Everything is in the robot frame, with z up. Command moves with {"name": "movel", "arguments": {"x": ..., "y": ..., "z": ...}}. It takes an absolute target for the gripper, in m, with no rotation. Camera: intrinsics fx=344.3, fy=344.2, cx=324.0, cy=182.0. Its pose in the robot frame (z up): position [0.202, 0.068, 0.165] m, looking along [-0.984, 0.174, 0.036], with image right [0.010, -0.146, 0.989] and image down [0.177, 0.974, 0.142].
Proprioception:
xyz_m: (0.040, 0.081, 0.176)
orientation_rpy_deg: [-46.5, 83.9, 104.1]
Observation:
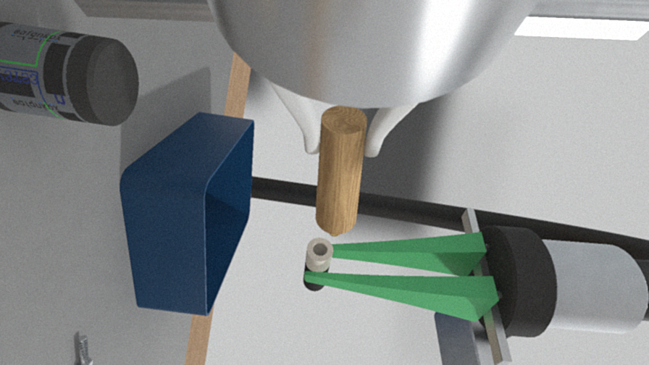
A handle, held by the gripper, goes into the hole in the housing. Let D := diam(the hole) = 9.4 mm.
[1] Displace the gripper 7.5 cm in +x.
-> {"name": "movel", "arguments": {"x": 0.115, "y": 0.081, "z": 0.176}}
